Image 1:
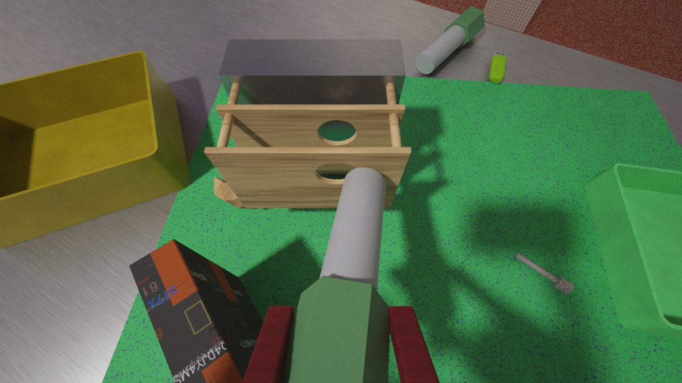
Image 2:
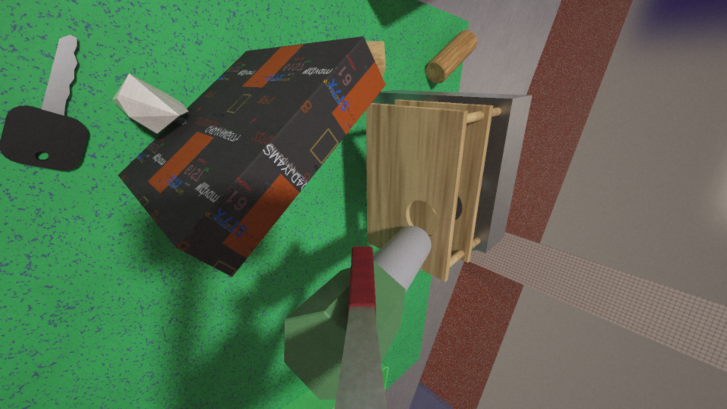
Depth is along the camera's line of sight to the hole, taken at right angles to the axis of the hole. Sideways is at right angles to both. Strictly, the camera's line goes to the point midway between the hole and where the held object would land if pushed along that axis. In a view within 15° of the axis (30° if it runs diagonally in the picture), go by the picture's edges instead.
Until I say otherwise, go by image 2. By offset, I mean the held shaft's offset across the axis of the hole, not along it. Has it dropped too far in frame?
Yes
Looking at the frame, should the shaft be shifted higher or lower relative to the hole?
Higher
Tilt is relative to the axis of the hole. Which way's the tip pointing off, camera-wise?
Away from the camera.
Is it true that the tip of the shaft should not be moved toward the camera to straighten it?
No
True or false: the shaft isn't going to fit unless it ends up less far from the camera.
True
